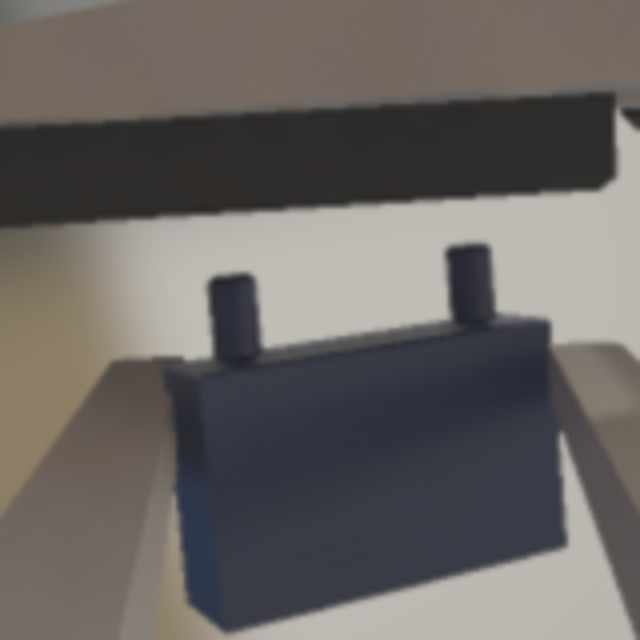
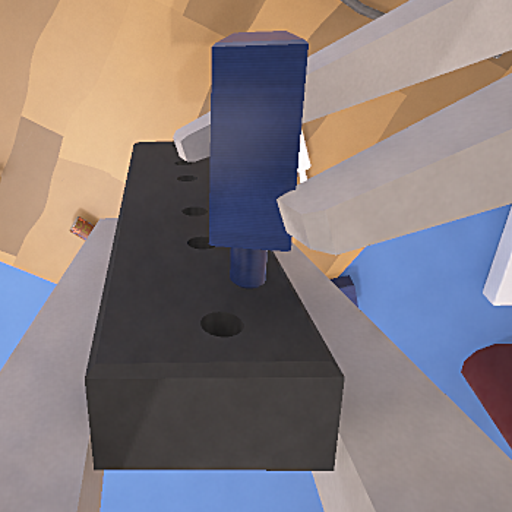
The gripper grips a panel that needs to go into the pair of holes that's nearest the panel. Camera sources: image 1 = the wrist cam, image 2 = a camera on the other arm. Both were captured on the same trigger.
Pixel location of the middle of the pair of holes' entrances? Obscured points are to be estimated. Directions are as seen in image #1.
(357, 202)
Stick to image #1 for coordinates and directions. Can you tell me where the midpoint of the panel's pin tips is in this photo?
(354, 258)
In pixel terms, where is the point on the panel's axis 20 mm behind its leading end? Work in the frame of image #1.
(371, 456)
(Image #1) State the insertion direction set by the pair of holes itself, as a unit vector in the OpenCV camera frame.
[-0.06, -0.99, -0.09]
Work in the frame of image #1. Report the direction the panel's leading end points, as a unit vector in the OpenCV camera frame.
[-0.10, -0.99, -0.08]
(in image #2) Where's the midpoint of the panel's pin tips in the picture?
(249, 239)
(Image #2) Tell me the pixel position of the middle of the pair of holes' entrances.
(210, 276)
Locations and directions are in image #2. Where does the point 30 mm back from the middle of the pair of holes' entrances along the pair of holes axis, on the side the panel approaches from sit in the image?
(210, 94)
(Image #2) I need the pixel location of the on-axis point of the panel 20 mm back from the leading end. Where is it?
(255, 122)
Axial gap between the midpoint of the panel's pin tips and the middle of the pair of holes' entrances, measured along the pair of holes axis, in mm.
5.3 mm
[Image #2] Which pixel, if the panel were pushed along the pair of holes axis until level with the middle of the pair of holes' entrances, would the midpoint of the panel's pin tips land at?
(248, 267)
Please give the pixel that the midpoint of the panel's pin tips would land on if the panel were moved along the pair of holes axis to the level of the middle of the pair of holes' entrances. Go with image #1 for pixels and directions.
(351, 205)
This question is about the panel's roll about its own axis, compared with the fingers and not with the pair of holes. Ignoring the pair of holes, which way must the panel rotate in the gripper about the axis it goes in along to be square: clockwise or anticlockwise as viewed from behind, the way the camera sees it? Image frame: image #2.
anticlockwise
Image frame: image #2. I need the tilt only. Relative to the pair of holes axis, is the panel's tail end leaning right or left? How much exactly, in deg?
1° right
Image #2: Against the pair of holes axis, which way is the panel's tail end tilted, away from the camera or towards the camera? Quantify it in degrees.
2° towards
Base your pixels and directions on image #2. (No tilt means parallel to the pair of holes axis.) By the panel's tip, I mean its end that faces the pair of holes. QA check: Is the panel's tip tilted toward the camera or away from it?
The tip is tilted 2° away from the camera.
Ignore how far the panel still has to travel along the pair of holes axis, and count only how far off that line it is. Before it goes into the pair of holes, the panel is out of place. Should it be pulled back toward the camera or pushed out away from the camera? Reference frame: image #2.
Pulled back
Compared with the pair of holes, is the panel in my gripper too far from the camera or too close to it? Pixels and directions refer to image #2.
It's too far from the camera.
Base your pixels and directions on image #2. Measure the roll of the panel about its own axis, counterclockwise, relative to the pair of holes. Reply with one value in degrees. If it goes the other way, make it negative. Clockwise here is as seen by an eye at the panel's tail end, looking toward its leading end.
-12
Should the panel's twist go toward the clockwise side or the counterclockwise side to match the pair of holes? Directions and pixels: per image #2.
counterclockwise
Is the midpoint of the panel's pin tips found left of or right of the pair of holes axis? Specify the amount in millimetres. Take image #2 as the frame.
6.3 mm right
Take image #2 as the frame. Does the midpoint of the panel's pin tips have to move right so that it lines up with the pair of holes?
no
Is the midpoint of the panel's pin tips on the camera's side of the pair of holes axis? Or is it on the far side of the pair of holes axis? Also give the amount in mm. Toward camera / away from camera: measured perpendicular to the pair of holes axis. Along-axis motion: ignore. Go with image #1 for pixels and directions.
7.3 mm to the camera's side
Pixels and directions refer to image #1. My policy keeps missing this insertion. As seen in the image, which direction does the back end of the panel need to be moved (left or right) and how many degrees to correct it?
Left, 2 degrees
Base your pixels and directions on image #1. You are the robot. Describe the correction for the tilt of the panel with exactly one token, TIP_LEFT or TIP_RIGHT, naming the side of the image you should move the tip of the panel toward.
TIP_RIGHT
